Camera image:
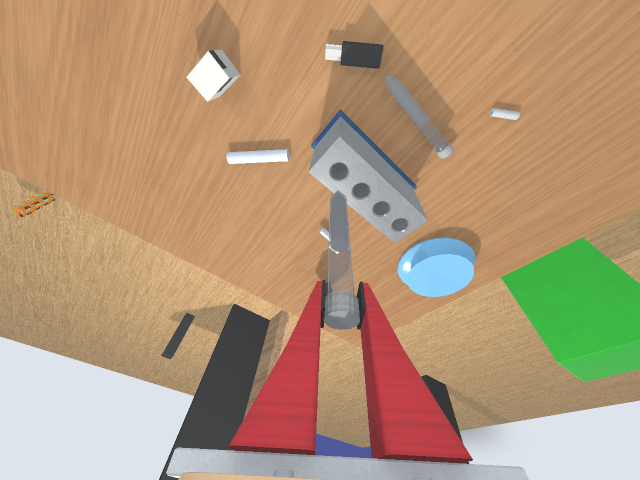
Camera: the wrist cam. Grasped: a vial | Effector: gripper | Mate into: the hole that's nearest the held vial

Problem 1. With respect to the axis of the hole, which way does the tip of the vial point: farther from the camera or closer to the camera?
Closer

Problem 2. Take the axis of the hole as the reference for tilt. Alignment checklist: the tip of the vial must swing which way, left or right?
right

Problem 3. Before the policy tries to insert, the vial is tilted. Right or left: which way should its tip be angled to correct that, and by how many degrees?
Right, 2 degrees

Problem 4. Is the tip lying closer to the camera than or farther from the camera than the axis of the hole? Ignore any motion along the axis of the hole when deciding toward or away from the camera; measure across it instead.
Closer

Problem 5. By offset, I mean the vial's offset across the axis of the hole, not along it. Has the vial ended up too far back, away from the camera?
No

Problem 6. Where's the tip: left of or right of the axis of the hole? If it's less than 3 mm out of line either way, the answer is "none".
none

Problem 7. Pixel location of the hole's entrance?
(339,172)

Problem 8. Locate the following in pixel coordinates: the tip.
(337,192)

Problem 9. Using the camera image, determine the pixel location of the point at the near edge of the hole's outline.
(339,163)

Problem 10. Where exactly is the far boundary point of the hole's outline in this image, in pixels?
(338,180)

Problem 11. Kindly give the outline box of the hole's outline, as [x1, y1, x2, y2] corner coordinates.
[330, 163, 347, 180]

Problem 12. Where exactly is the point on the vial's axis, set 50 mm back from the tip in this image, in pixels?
(339,233)

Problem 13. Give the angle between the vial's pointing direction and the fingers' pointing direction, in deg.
0°

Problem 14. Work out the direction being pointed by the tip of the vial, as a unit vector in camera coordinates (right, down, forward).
[0.04, -0.67, 0.75]

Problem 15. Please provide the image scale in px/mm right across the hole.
1.1

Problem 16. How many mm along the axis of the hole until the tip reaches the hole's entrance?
44.4 mm
